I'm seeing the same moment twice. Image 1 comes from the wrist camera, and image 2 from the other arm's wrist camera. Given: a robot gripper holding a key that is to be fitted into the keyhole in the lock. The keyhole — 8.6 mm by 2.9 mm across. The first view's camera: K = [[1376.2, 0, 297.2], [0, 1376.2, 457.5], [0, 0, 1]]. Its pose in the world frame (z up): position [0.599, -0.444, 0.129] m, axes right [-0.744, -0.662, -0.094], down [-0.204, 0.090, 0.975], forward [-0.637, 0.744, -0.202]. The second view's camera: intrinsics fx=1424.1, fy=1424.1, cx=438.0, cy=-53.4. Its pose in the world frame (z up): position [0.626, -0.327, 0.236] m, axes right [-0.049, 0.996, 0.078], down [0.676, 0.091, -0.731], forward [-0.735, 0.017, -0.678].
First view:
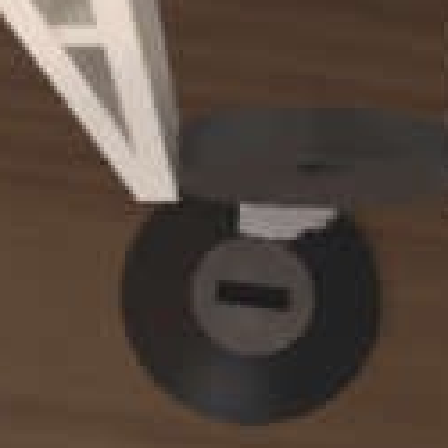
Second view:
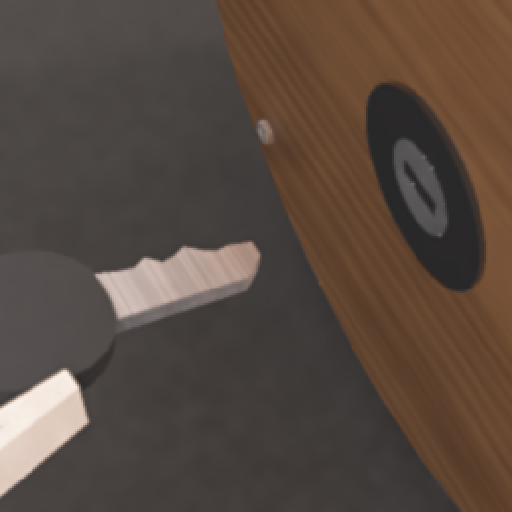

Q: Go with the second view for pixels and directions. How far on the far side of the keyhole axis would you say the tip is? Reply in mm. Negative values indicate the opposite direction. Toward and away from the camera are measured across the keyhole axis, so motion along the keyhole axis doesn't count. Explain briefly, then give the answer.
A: The second view: tip at (254, 255), keyhole at (419, 187)
The first view: tip at (279, 225), keyhole at (252, 295)
Let g be the gap along the axis, d the offset away from the second view's camera, and s the offset downward in the second view
s ≈ -0.5 mm
In the second view it looks 23.0 mm out along the axis: 0.93 g + 0.36 d = 23.0
In the first view it looks 7.3 mm out along the axis: 0.32 g + 0.89 d + 0.33 s = 7.3
Solving: g = 25.0 mm, d = -0.6 mm
So: -0.6
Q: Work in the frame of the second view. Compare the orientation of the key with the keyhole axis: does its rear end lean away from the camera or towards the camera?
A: Towards
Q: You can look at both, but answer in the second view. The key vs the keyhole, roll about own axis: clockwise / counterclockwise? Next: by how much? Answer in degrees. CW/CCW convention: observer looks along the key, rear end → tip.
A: Counterclockwise, 6 degrees
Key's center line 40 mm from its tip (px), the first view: (330, 134)
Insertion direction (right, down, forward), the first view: [-0.13, 0.19, 0.97]
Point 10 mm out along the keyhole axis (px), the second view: (355, 215)
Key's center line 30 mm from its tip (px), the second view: (28, 325)
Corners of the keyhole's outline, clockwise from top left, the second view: (404, 158), (436, 203), (435, 216), (403, 171)
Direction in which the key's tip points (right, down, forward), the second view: [0.81, -0.15, 0.56]
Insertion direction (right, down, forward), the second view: [0.85, -0.30, 0.42]
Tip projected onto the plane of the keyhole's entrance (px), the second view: (419, 183)
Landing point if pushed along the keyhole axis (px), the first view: (253, 301)
